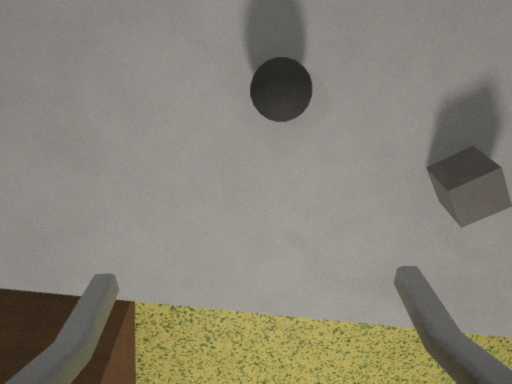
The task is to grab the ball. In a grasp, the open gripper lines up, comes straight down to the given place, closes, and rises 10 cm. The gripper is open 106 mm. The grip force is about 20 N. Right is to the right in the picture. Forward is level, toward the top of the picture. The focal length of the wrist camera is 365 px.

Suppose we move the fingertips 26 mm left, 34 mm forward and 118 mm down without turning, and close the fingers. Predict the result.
A finger hits the ball on the way in.
